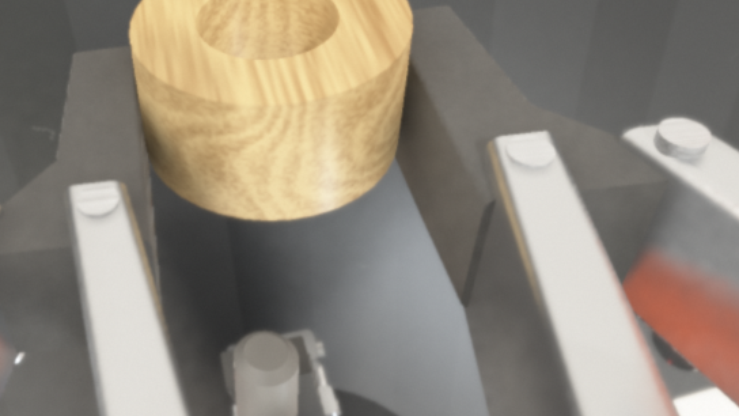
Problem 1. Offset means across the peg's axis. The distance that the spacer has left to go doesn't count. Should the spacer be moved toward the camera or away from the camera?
away from the camera

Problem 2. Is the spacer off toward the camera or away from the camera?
toward the camera

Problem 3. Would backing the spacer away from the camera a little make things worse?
No

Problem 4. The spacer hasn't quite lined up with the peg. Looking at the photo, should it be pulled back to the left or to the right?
It should be pulled back to the left.
